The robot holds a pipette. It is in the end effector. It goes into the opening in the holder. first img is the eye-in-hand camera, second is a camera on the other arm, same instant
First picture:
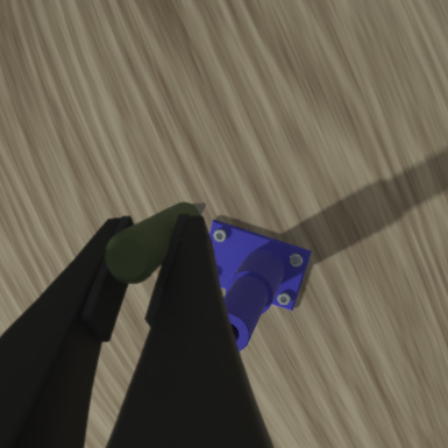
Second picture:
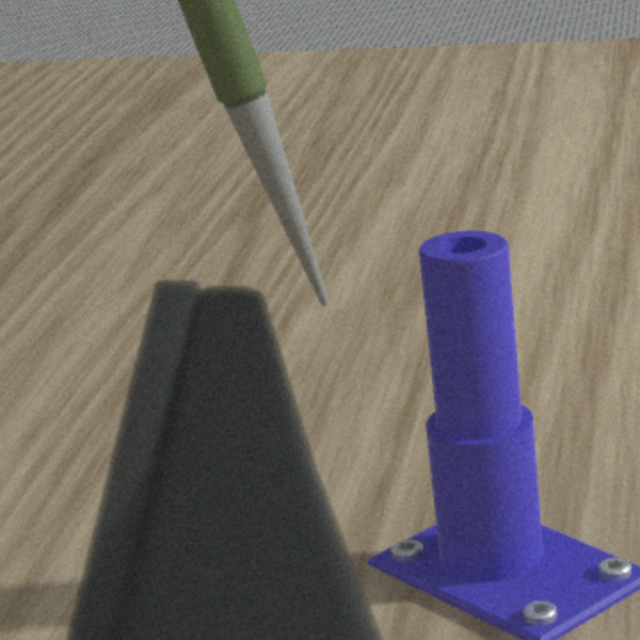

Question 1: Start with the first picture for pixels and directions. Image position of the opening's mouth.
(227, 333)
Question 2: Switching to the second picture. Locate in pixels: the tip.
(325, 304)
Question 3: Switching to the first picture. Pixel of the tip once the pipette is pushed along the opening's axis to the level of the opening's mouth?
(210, 200)
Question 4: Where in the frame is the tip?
(203, 204)
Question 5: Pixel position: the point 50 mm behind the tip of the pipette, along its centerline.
(169, 229)
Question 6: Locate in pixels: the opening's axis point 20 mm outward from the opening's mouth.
(210, 364)
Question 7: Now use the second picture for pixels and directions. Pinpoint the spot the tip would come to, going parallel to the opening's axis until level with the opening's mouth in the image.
(330, 342)
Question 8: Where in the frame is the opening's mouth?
(463, 244)
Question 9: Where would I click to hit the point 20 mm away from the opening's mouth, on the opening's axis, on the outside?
(453, 131)
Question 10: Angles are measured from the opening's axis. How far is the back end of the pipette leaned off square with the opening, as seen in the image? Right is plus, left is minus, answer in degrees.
-13°
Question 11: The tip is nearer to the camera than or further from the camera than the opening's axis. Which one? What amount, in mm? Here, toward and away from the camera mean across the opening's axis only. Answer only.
nearer, 38.3 mm
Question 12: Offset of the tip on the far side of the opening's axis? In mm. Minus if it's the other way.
-38.3
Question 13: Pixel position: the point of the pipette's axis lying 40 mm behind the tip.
(225, 49)
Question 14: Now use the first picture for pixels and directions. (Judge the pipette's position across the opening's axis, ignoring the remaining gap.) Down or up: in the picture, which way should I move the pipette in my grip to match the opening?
down
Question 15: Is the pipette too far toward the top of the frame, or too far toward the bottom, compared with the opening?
Too far toward the top
